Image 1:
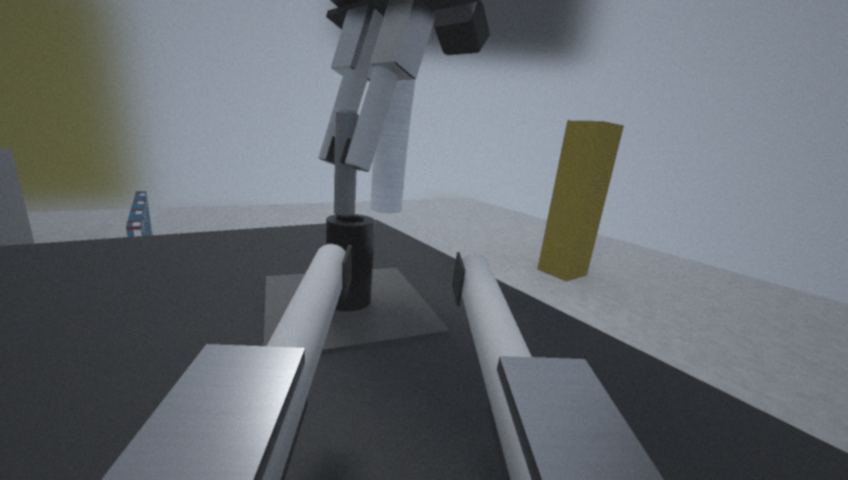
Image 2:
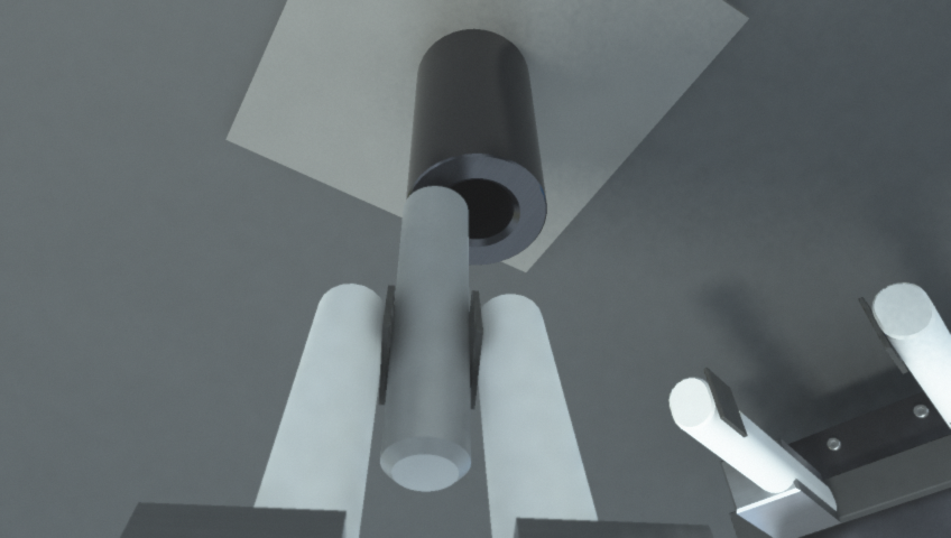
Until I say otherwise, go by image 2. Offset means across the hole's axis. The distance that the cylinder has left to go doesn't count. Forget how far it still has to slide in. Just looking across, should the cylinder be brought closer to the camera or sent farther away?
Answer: farther away
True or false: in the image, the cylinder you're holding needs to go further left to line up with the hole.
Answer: False
